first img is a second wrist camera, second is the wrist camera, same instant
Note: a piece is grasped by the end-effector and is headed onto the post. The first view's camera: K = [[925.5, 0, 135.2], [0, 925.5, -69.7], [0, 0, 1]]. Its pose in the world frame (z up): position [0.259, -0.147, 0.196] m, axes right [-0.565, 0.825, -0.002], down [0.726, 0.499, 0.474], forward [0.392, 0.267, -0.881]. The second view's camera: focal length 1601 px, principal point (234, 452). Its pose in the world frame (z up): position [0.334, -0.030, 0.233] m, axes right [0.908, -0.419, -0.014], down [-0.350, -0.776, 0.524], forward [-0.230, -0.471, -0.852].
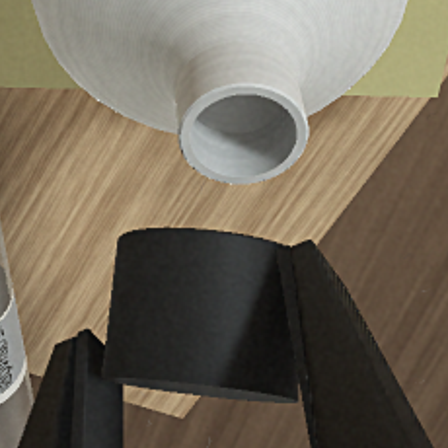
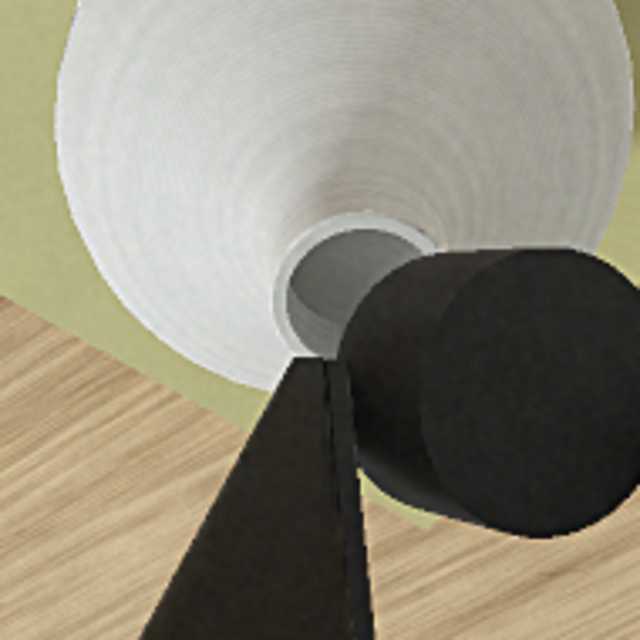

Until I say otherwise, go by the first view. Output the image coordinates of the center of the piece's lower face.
(208, 248)
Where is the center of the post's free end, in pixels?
(243, 136)
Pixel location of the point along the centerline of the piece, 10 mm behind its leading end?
(202, 342)
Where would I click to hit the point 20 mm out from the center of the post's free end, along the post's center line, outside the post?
(261, 260)
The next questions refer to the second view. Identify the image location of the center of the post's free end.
(362, 300)
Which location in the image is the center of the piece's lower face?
(450, 383)
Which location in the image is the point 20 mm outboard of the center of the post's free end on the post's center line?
(376, 413)
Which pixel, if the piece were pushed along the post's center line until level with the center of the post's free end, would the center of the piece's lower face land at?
(433, 299)
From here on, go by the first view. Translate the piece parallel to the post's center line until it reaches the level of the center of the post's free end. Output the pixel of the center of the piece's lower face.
(200, 156)
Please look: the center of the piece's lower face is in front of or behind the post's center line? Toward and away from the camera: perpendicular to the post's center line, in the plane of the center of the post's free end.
behind
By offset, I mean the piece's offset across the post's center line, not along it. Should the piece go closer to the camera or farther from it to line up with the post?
Closer
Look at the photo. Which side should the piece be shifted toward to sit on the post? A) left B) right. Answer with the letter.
B
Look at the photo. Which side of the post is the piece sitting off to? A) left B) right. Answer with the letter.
A
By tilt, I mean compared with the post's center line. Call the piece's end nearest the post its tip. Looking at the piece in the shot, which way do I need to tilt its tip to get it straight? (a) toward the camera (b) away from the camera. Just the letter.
b
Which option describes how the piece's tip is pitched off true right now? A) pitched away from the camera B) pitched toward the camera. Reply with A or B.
B
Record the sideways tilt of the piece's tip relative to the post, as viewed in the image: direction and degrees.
Right, 10°
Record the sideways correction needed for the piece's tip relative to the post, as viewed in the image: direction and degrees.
Left, 10°
